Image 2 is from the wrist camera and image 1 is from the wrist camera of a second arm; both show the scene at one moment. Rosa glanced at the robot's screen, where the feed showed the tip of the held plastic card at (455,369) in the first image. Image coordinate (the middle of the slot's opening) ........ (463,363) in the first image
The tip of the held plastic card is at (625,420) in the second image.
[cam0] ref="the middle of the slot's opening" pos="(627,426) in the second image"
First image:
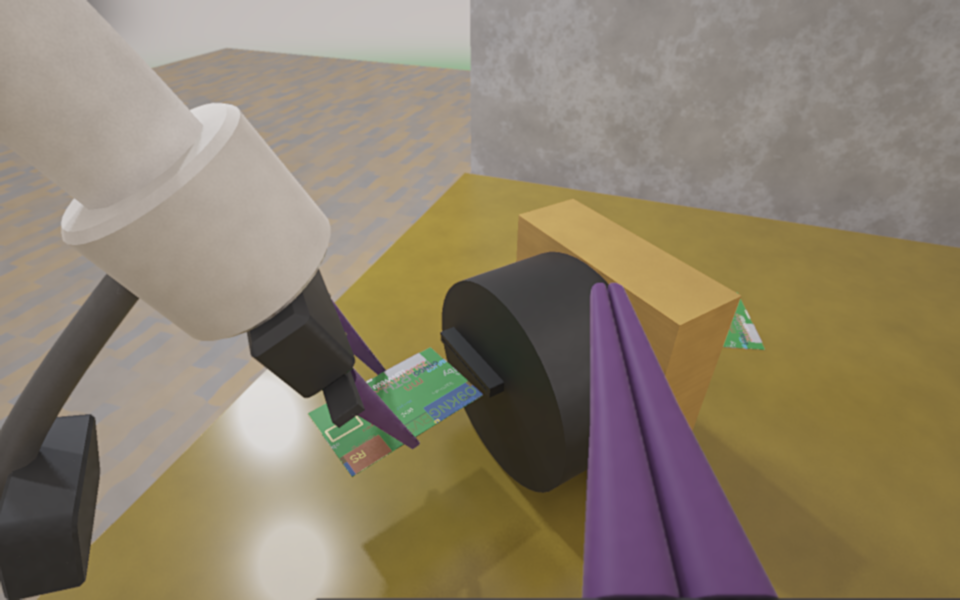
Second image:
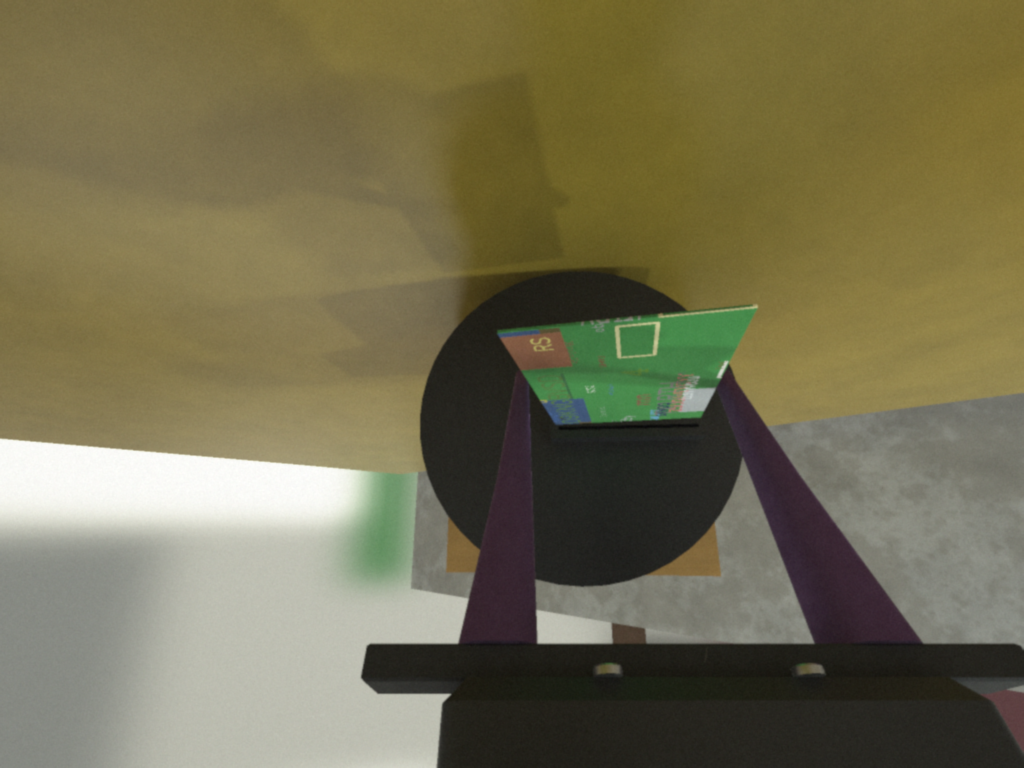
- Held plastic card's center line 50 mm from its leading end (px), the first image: (385,410)
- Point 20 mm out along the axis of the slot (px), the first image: (435,375)
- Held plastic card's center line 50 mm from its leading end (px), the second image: (622,376)
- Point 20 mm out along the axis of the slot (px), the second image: (634,415)
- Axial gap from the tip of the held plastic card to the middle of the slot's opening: 7 mm
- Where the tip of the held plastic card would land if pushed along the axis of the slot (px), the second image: (623,423)
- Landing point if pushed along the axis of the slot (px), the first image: (464,366)
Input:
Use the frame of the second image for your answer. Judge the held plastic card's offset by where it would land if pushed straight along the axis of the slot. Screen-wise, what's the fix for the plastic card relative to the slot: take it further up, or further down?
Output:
Take it further down on the screen.
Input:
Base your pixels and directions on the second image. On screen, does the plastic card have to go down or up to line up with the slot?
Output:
Down
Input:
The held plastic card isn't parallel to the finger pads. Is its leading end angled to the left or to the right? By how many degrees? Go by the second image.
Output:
Right, 14°
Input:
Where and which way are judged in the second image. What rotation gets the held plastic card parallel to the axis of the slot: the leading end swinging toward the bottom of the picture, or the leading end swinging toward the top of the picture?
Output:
Up
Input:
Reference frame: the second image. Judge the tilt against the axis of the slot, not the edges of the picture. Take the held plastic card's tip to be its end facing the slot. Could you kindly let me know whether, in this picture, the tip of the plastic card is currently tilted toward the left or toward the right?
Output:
The tip is tilted toward the right.
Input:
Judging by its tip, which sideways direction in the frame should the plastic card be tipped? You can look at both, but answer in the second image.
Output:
Left
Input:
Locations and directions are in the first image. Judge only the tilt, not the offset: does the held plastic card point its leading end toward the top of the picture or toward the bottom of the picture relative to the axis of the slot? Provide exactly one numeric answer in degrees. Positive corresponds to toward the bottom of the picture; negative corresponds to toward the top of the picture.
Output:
-7
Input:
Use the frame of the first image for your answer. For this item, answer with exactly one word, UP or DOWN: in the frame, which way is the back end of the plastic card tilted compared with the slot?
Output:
DOWN
